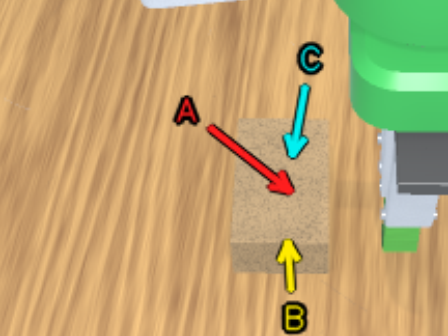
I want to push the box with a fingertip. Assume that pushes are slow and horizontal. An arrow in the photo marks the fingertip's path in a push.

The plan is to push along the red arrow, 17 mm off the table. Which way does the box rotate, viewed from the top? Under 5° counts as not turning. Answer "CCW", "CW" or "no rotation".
CW
